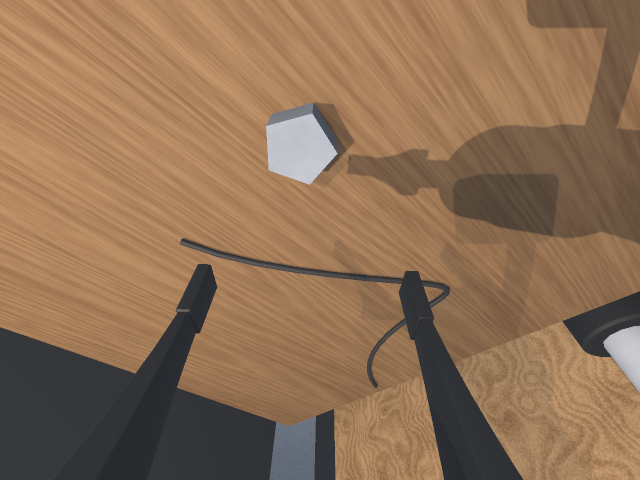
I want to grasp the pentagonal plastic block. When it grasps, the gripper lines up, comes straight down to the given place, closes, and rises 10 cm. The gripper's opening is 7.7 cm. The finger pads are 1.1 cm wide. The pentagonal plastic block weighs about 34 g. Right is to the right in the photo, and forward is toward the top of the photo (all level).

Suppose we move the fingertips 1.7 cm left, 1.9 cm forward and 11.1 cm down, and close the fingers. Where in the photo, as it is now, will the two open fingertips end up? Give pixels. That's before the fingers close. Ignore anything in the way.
(232, 133) and (347, 137)

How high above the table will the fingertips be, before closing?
1.5 cm

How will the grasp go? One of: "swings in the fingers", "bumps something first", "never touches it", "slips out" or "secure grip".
secure grip

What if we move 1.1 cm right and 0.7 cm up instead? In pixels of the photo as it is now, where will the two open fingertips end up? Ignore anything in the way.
(236, 290) and (432, 296)

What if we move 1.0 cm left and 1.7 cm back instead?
(201, 301) and (372, 306)

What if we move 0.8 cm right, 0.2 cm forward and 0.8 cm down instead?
(236, 258) and (416, 264)

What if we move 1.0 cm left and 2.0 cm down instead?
(205, 243) and (370, 248)

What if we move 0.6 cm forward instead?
(210, 264) and (404, 270)

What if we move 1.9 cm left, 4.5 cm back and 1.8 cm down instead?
(208, 308) and (346, 313)

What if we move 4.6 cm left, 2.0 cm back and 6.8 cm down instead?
(181, 219) and (302, 223)

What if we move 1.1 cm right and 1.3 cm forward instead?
(235, 253) and (435, 260)
